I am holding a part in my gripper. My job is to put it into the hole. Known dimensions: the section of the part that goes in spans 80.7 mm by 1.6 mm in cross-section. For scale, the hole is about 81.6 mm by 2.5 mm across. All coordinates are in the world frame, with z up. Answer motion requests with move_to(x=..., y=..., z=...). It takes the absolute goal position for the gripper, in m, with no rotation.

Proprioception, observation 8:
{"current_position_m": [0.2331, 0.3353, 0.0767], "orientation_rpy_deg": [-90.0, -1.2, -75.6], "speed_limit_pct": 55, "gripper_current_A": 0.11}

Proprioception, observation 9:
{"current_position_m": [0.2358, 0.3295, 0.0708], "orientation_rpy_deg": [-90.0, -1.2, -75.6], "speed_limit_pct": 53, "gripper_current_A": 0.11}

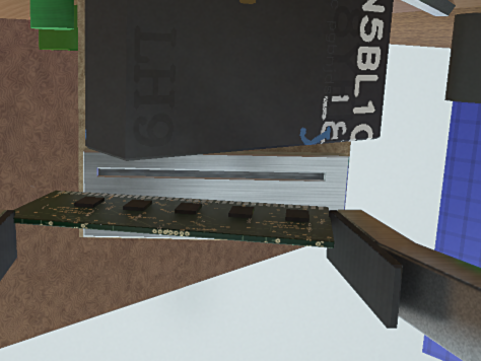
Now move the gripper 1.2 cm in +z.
move_to(x=0.2358, y=0.3295, z=0.0828)
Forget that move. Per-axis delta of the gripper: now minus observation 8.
[0.0027, -0.0058, -0.0059]
